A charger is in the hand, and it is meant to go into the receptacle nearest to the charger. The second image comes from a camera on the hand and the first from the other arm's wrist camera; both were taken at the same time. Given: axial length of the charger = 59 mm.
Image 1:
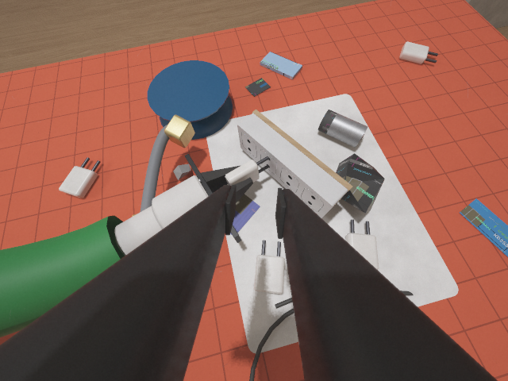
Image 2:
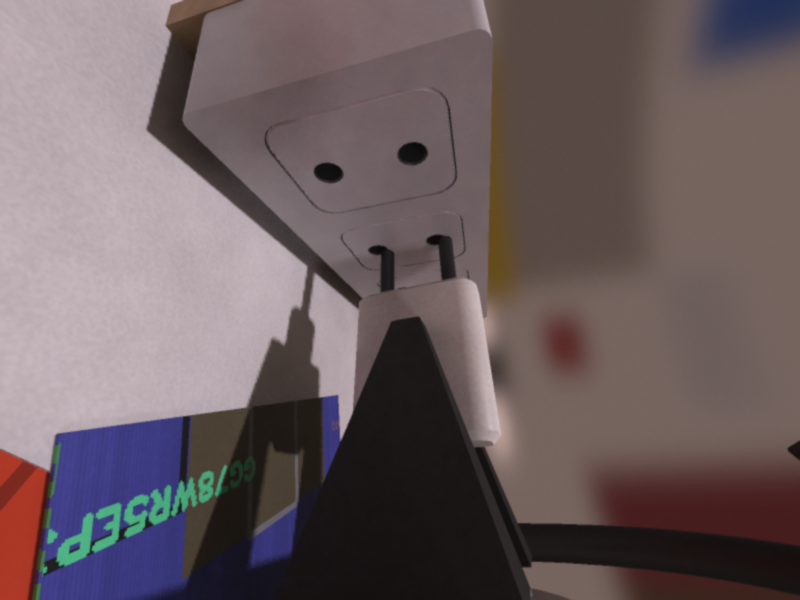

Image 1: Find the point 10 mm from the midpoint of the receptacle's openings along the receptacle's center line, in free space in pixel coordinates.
(262, 167)

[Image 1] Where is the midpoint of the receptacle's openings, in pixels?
(268, 162)

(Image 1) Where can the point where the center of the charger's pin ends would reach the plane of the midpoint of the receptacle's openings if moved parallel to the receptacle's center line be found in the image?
(268, 161)

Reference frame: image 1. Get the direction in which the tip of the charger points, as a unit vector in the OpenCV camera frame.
[0.84, -0.51, 0.18]

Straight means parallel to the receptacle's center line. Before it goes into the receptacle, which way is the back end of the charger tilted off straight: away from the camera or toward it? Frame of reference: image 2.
The back end is tilted 11° toward the camera.

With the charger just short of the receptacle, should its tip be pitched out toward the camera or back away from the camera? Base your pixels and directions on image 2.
Out toward the camera

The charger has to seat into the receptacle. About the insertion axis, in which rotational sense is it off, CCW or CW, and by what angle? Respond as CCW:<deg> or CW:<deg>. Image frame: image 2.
CCW:5

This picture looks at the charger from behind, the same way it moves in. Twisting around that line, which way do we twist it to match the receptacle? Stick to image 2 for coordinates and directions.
Clockwise.

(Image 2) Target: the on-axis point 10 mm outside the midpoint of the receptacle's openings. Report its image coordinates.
(408, 273)

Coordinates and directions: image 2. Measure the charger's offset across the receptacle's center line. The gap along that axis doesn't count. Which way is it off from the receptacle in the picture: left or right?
Right

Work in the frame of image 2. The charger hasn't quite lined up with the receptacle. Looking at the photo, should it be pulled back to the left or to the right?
It should be pulled back to the left.

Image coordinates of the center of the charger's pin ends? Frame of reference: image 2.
(415, 246)

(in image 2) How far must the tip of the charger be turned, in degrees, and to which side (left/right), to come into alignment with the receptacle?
2 degrees, left

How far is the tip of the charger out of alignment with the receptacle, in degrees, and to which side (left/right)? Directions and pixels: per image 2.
2 degrees, right

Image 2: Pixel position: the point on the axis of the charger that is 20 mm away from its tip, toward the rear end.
(418, 300)

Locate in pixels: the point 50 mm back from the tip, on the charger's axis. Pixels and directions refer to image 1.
(235, 181)

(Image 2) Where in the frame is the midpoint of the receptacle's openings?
(406, 245)

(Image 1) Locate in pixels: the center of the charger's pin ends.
(268, 161)

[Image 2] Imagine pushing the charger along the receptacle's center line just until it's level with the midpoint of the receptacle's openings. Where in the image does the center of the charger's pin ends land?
(415, 244)

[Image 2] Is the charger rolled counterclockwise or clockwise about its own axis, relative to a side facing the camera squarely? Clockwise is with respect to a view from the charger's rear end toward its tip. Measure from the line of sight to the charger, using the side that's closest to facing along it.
Counterclockwise
